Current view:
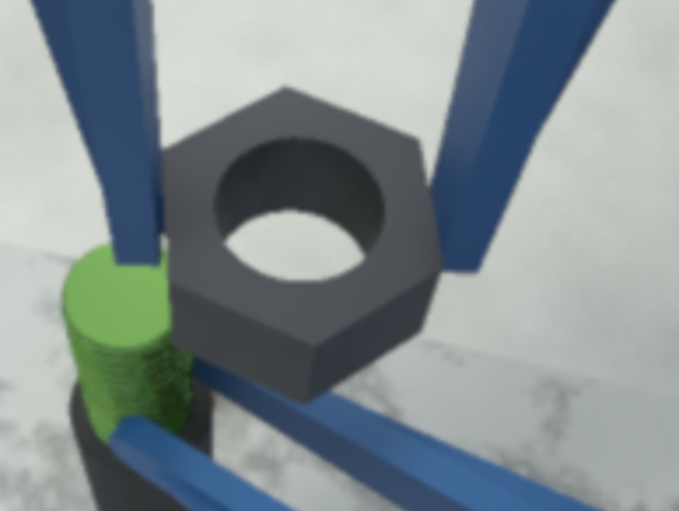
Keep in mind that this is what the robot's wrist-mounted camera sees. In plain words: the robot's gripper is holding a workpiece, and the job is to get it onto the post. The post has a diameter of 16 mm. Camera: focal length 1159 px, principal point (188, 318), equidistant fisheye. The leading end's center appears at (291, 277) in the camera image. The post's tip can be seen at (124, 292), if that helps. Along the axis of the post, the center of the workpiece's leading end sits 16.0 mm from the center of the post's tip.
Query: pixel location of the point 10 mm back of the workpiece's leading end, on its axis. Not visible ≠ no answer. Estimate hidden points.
(297, 226)
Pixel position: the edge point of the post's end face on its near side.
(123, 346)
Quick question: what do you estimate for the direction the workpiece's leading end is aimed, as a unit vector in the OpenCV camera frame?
[0.02, 0.47, 0.88]
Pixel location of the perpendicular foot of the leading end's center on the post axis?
(113, 221)
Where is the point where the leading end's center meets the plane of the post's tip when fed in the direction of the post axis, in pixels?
(284, 345)
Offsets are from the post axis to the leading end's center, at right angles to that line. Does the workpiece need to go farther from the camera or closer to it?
Farther from the camera, by 7.6 mm.
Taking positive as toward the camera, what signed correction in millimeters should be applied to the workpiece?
-7.6 mm
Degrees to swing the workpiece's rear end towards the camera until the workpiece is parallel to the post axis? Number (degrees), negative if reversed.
0
